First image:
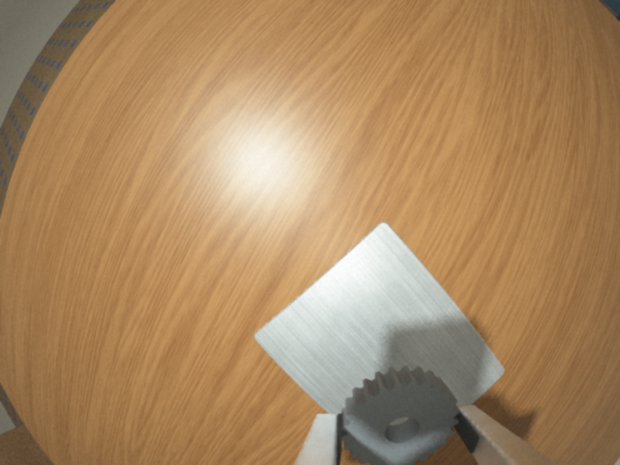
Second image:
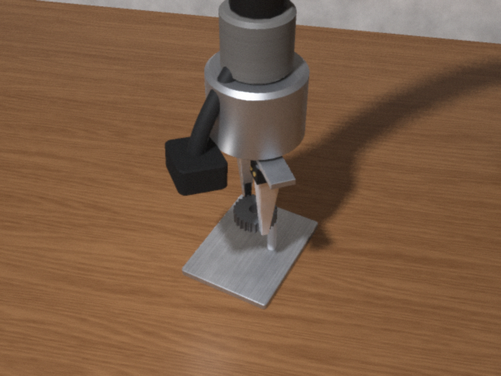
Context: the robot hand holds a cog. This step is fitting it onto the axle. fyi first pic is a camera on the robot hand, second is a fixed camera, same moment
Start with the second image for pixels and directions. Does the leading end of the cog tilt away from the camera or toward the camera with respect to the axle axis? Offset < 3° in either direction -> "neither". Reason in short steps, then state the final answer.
If it were straight, the cog would be seen about 45° from end-on
It's seen about 45° from end-on
Its back end leans 45 - 45 = 0°
=> neither
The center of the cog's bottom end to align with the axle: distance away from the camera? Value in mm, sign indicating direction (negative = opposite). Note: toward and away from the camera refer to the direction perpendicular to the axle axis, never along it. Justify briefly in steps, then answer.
The second image: leading end at (255, 217), axle at (272, 221)
The first image: leading end at (396, 412), axle at (382, 432)
Let g be the gap along the axis, d the offset away from the second image's camera, and s the offset to the right in the second image
s ≈ -16.3 mm
In the second image it looks 3.4 mm out along the axis: 0.7 g + 0.71 d + 0.01 s = 3.4
In the first image it looks 6.6 mm across the axis (right is positive): 0.81 d - 0.59 s = 6.6
Solving: g = 8.9 mm, d = -3.7 mm
=> 3.7
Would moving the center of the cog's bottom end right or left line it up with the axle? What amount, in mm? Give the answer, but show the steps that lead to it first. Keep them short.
Leading end at (255, 217), axle at (272, 221)
Gap along the axis ≈ 8.9 mm
Pushed straight on, it lands at (255, 224)
Its miss has a component of 17.2 px left
Scale that way ≈ 1.06 px/mm
Offset = 17.2 / 1.06 = 16.2 mm
=> Right, 16.2 mm
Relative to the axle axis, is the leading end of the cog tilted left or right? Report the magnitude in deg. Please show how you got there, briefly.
Leading end at (255, 217)
10 mm back along its center line: (255, 209)
If it were straight, that would be at (255, 209)
The difference has a component of 0.0 px right
At about 1.08 px/mm, that's 0.0 / 1.08 = 0.0 mm
Its back end leans asin(0.0 / 10) = 0° that way
=> 0°
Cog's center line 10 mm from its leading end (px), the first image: (401, 428)
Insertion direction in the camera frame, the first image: [0.11, 0.07, 0.99]
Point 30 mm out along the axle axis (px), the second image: (273, 198)
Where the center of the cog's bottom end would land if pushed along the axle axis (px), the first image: (392, 401)
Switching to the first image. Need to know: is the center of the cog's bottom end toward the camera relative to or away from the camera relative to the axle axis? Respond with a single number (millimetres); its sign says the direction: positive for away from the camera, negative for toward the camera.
-15.1
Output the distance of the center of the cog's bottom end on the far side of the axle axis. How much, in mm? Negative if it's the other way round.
-15.1
